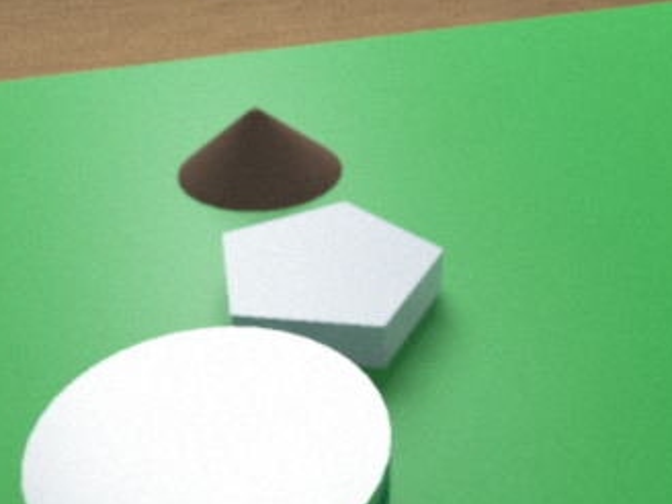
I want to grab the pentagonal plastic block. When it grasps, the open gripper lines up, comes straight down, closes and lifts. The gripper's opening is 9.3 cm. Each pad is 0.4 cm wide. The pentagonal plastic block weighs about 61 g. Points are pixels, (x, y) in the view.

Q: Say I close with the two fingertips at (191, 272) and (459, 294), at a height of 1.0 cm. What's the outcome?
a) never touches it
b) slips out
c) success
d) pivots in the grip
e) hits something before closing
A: c
